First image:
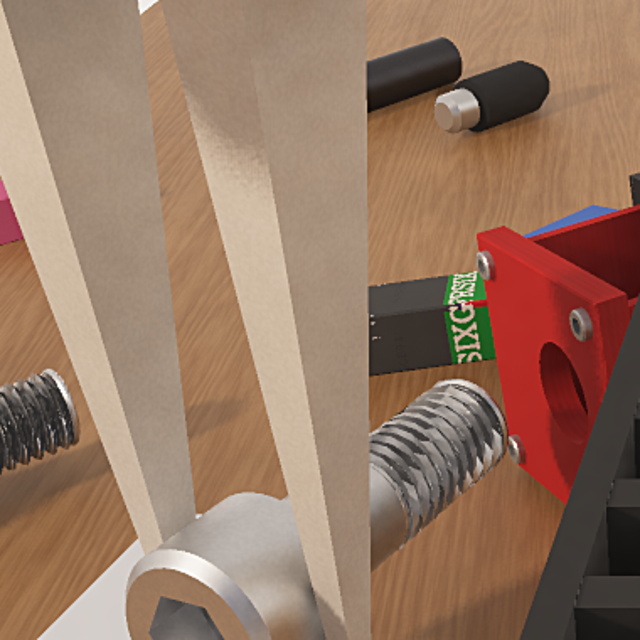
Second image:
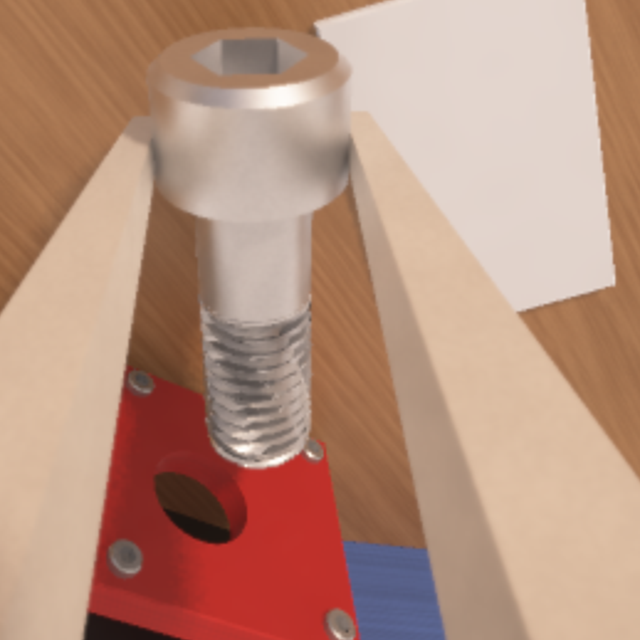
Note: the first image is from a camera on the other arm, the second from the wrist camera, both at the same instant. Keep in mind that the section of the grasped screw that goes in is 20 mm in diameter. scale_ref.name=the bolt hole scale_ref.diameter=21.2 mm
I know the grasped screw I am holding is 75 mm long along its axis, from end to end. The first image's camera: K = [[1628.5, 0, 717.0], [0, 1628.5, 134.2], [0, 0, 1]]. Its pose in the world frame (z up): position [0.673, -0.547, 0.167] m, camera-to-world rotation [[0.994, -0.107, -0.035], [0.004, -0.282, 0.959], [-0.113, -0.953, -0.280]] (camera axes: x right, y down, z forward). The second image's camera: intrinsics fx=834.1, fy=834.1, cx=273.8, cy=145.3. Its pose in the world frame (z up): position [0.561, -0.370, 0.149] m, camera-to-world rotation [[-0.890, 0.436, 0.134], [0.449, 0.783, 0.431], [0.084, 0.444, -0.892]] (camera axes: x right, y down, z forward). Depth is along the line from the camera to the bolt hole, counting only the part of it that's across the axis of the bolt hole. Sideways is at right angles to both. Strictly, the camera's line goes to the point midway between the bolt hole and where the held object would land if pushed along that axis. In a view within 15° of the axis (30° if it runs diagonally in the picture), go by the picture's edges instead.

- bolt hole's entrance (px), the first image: (563, 392)
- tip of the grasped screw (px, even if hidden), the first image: (468, 422)
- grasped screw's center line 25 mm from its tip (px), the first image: (390, 485)
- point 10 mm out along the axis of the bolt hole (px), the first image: (517, 408)
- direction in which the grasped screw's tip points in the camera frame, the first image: [0.44, -0.31, 0.84]
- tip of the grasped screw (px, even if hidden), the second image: (258, 430)
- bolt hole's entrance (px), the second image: (201, 495)
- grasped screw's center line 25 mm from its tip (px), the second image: (256, 325)
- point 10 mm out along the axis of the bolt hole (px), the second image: (226, 462)
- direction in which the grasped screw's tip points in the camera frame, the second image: [0.01, 0.90, 0.44]
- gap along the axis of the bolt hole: 20.0 mm
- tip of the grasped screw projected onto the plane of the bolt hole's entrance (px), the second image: (207, 497)
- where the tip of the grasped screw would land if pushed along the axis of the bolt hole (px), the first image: (560, 390)
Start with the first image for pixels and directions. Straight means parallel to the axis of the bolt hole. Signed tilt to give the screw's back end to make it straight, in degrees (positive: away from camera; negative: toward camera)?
+29°
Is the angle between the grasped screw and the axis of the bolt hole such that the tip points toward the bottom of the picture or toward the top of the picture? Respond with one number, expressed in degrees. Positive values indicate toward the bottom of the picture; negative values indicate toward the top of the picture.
-14
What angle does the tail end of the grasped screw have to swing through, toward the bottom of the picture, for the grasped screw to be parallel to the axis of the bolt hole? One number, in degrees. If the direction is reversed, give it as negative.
-14
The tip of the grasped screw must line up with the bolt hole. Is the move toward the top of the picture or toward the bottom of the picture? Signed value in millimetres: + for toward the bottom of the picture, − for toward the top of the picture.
+0.6
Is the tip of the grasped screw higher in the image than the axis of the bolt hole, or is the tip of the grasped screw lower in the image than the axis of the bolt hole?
higher
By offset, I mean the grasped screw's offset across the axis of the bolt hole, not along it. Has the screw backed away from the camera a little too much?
Yes
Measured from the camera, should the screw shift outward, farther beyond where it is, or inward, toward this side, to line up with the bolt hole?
Inward
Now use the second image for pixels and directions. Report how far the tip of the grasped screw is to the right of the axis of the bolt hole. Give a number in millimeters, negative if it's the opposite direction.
+1.2
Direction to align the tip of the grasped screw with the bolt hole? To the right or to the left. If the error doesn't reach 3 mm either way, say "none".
none
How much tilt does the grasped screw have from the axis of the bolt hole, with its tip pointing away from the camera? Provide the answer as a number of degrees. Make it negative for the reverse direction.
+17
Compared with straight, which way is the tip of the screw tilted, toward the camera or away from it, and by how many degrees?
Away from the camera, 17°
